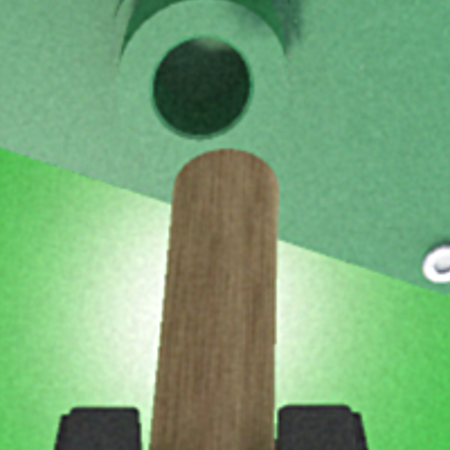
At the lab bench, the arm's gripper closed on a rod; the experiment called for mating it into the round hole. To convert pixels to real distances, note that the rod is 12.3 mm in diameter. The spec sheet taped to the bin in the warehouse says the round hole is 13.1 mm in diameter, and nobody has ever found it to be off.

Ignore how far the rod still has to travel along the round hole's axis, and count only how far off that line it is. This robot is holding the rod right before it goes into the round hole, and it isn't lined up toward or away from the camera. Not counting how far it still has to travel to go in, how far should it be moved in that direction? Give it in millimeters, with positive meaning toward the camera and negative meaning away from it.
+3 mm
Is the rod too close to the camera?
No.
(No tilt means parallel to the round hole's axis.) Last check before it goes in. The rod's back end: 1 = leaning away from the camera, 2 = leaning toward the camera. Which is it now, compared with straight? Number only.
1
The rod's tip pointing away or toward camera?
toward
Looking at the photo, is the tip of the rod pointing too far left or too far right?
It's pointing too far right.
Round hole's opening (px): [201, 88]
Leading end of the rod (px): [225, 192]
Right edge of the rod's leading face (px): [278, 191]
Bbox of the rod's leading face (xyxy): [172, 148, 278, 232]
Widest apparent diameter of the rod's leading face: 106 px
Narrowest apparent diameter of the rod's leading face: 84 px
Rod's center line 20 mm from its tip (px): [218, 315]
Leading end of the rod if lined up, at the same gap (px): [199, 171]
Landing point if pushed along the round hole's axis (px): [223, 107]
